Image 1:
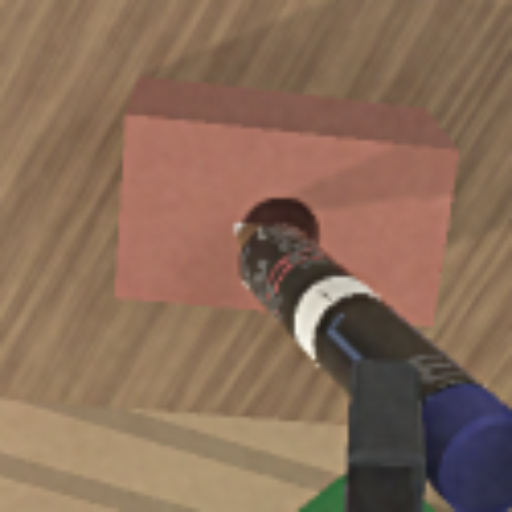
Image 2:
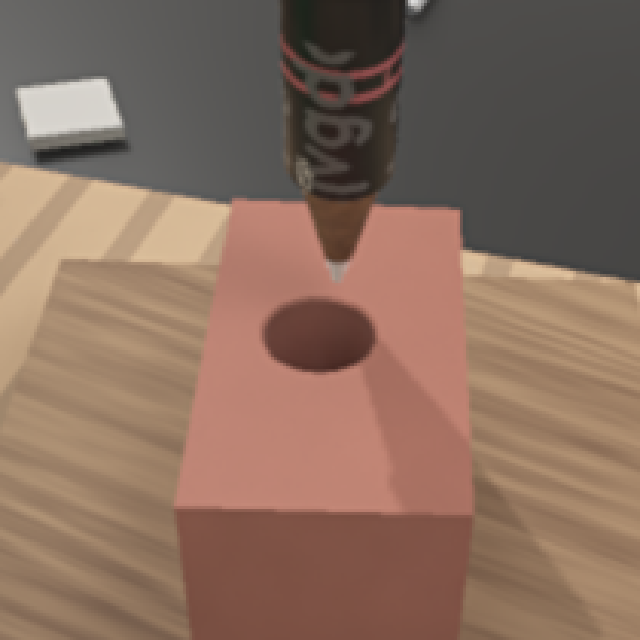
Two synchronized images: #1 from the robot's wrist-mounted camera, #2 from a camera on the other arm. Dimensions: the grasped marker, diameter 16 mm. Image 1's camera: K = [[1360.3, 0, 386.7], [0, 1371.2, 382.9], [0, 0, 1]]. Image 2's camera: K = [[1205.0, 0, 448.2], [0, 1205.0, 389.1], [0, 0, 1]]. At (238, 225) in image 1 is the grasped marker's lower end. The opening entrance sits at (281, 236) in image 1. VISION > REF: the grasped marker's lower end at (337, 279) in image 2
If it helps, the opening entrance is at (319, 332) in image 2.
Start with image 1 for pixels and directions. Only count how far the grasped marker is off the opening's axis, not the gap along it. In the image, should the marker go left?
No
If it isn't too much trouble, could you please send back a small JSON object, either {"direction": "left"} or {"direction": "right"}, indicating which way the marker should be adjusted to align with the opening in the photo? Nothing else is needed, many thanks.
{"direction": "right"}
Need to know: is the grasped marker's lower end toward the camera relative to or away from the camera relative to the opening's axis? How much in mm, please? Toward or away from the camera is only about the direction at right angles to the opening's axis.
Toward, 4.5 mm
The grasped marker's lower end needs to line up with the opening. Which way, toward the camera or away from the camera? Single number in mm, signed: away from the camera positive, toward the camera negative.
4.5
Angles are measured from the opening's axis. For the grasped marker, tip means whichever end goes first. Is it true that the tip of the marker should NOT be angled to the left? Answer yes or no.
yes
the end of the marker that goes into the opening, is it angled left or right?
left
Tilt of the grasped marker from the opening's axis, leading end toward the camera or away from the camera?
Toward
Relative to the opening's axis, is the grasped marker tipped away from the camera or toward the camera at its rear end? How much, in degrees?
Away, 2.1 degrees
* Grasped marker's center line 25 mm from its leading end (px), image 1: (271, 256)
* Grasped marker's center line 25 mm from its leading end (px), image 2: (340, 176)
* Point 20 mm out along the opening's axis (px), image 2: (319, 231)
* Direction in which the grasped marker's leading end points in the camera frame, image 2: [-0.09, 0.53, 0.84]
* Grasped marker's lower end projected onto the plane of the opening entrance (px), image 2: (337, 294)
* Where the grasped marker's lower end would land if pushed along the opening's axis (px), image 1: (238, 221)
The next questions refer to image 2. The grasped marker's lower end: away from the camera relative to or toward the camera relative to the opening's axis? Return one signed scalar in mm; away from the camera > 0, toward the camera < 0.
9.8
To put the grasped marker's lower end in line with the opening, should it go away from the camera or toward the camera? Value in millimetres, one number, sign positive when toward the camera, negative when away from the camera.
9.8
